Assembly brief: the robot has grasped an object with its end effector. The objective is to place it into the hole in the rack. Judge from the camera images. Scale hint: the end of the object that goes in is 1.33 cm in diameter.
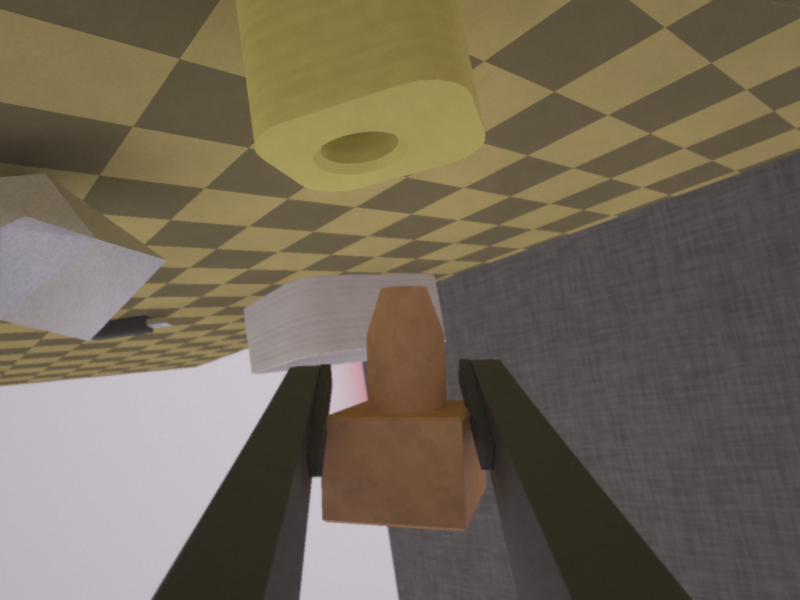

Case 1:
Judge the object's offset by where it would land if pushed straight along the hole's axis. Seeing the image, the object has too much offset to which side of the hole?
The right

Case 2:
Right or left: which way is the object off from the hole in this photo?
It's off to the right.

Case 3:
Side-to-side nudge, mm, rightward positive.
-3.5 mm

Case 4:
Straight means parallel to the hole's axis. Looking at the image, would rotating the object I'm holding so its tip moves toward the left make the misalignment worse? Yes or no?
No

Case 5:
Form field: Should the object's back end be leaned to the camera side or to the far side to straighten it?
The back end should be leaned 6° to the camera side.

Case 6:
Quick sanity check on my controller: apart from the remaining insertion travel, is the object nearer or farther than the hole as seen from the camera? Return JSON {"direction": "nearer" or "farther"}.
{"direction": "farther"}
